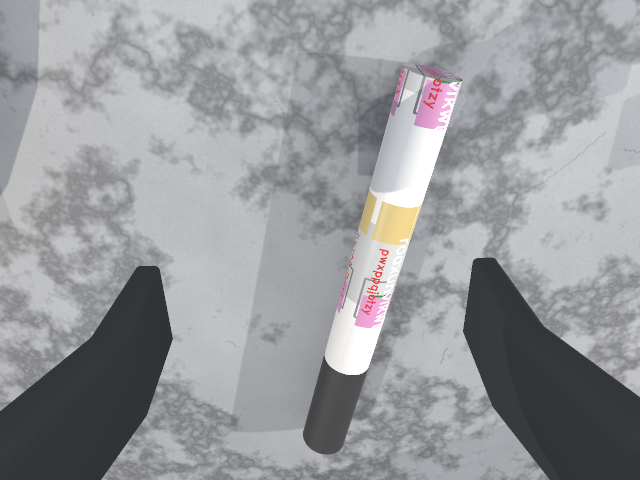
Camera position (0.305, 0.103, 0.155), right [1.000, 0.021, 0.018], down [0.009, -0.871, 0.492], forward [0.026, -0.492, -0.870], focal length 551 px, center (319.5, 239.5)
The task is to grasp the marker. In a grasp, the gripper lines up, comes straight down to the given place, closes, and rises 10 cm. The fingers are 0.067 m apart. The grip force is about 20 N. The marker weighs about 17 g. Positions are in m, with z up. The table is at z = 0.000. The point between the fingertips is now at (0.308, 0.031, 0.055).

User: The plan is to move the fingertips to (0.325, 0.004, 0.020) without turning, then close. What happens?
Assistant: The fingers miss it, and close on air.

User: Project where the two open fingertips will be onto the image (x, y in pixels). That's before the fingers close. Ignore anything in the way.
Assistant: (257, 307) and (479, 302)

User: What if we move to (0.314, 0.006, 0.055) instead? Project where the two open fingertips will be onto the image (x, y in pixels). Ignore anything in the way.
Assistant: (203, 388) and (476, 381)
